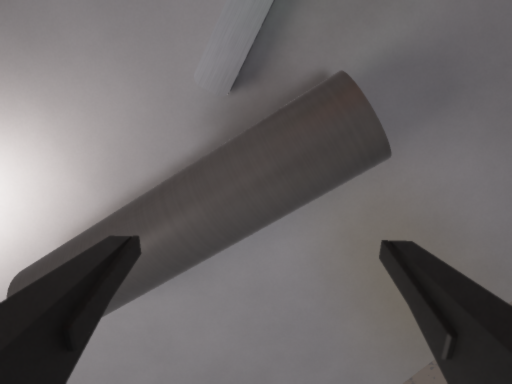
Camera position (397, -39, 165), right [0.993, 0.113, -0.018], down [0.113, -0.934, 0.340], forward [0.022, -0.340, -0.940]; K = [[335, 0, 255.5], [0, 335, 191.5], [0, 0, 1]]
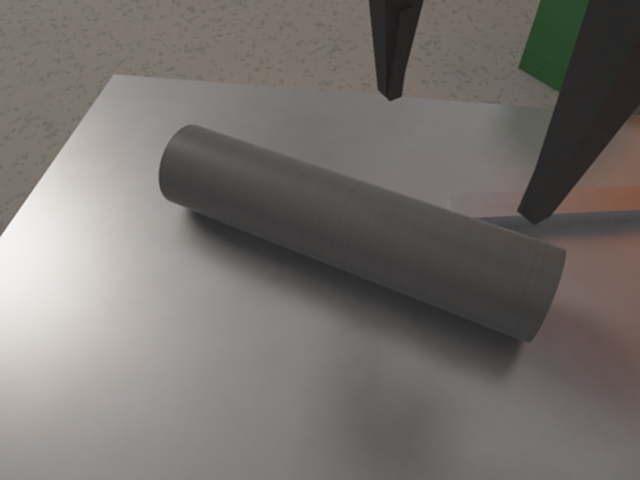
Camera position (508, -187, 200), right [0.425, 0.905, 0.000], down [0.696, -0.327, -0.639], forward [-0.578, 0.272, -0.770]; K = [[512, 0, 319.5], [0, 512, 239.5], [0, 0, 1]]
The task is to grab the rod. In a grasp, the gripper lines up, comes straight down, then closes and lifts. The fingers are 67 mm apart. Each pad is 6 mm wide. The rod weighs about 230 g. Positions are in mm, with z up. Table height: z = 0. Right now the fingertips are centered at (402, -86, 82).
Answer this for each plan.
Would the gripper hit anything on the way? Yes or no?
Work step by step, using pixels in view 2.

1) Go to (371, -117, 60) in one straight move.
Path of the gripper's tip: (452, 148) to (332, 166)
Height above the table: 82 mm to 60 mm
Nothing is in the way.
Answer: No
